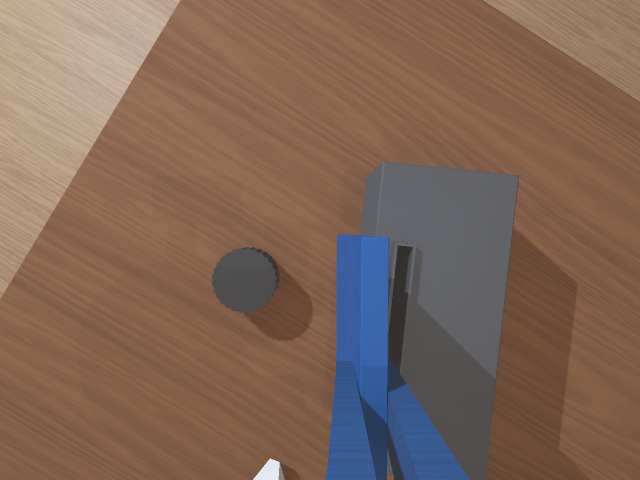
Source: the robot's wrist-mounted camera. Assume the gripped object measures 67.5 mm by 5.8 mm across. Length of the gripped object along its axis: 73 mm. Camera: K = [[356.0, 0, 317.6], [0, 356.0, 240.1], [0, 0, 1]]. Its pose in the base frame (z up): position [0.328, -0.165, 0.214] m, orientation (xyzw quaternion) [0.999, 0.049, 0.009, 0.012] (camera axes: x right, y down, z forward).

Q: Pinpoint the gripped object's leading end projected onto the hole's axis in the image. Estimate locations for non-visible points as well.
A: [405, 330]

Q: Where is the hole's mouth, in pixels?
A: [397, 321]

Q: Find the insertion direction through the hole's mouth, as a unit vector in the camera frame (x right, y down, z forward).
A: [-0.02, -0.03, 1.00]

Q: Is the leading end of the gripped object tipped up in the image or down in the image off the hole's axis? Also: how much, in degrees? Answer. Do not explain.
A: 0.0°

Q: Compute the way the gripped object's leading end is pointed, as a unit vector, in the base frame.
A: [0.00, 0.00, -1.00]

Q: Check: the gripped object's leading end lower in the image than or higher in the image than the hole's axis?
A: Higher

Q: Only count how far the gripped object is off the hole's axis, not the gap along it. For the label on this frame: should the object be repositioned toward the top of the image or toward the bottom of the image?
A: Bottom

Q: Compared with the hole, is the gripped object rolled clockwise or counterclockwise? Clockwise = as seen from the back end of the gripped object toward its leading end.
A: Counterclockwise

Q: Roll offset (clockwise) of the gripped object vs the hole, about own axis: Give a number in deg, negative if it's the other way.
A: -5.4

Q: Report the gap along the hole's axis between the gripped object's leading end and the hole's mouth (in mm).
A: 14.0

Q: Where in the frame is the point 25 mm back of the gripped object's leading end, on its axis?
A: [349, 333]

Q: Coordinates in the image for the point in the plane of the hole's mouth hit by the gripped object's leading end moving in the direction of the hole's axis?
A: [340, 308]

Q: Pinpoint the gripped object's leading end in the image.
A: [343, 316]

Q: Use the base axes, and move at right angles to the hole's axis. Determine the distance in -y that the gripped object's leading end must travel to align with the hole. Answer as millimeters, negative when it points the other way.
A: 3.3

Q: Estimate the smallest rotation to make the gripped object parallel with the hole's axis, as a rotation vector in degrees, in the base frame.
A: [0, 0, 0]

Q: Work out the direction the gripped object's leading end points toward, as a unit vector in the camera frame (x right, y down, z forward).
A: [-0.02, -0.03, 1.00]

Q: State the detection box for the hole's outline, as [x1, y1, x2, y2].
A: [382, 245, 413, 396]
